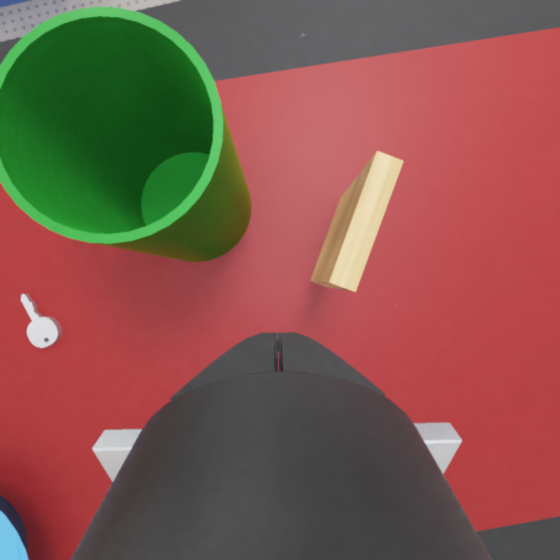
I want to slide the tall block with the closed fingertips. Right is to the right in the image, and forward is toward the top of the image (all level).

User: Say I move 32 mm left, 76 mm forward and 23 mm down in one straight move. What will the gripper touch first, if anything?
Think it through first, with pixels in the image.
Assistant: Path of the gripper's tip: [277, 345] to [227, 216]
Height above the table: 52 mm to 29 mm
After 55 mm, a finger hits the mug at [168, 240].
Answer: The mug
